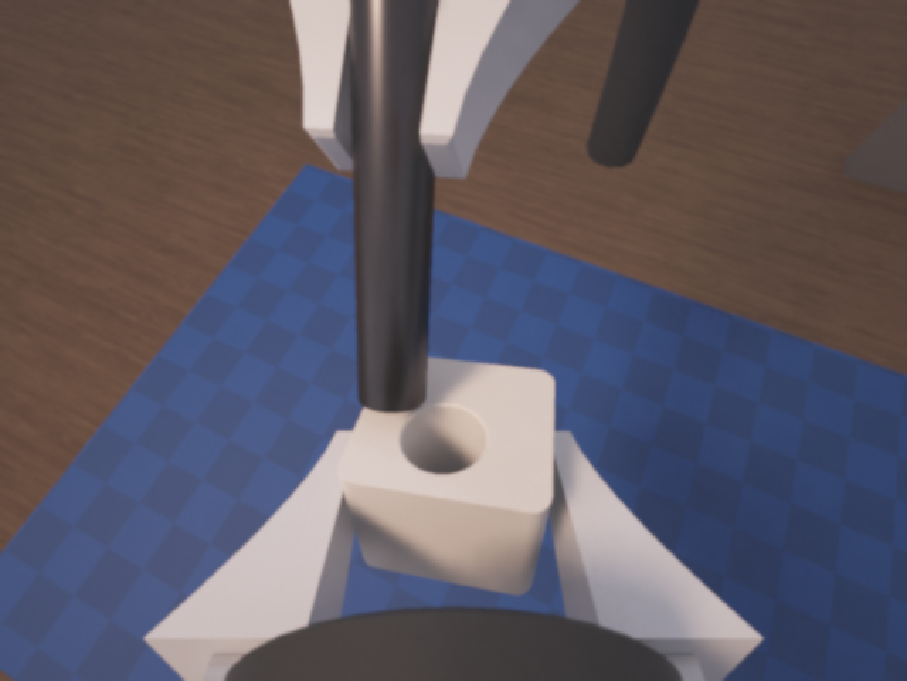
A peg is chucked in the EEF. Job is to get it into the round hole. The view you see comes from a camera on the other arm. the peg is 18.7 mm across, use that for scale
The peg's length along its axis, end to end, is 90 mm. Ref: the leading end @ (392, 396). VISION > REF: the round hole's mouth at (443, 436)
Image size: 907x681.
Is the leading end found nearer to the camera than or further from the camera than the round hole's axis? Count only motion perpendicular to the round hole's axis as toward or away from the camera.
further
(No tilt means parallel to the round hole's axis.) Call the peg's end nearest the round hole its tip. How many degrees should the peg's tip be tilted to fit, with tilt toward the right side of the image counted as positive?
6°
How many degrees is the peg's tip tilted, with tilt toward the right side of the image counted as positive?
-6°
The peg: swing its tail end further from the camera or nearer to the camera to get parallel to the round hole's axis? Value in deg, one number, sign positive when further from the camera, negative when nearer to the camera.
-18
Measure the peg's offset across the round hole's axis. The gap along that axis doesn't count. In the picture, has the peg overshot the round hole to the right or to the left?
It has overshot to the left.
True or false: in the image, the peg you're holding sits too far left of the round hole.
True
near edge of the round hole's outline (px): (449, 472)
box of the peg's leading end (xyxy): [357, 381, 426, 413]
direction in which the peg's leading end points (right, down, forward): [-0.06, 0.93, 0.36]
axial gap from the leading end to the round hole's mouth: 3 mm
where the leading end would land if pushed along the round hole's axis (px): (393, 404)
